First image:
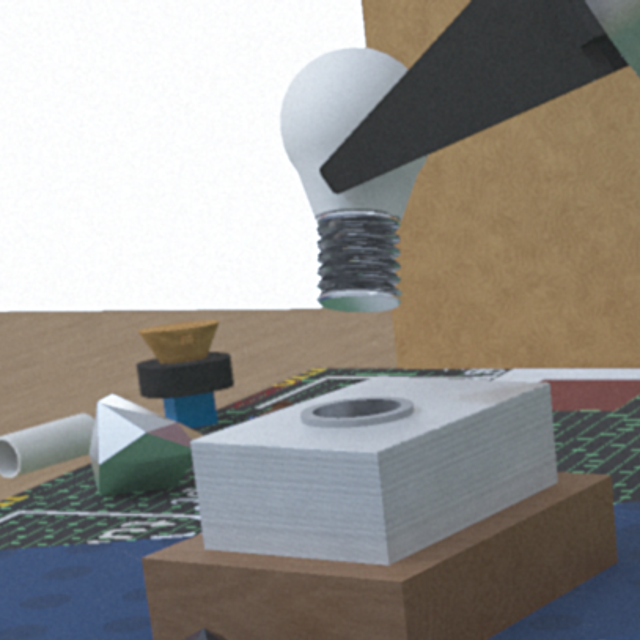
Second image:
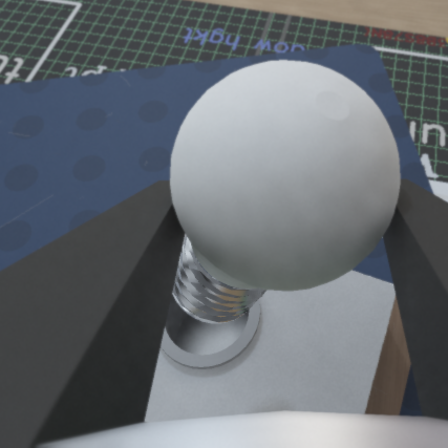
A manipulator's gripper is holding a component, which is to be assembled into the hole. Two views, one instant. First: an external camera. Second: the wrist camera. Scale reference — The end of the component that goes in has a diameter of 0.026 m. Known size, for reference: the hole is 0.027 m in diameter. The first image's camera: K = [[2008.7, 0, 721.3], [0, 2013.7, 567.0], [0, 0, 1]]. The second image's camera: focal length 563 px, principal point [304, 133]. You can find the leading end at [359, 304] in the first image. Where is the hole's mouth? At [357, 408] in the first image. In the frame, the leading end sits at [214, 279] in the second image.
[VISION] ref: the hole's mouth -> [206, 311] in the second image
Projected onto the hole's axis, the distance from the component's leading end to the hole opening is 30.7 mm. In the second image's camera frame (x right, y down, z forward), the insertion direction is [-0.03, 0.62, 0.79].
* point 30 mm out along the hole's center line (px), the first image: [346, 310]
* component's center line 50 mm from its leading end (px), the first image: [356, 141]
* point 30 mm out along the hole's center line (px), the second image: [194, 271]
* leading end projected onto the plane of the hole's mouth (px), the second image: [223, 319]
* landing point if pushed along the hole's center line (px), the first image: [369, 404]
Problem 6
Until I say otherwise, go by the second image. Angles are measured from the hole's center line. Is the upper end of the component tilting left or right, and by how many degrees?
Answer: Right, 20 degrees
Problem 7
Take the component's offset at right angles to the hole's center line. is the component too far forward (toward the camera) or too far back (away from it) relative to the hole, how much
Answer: too far forward, 4.2 mm
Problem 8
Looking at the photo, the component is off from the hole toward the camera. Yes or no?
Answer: Yes
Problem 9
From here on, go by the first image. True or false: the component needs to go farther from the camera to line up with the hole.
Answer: False
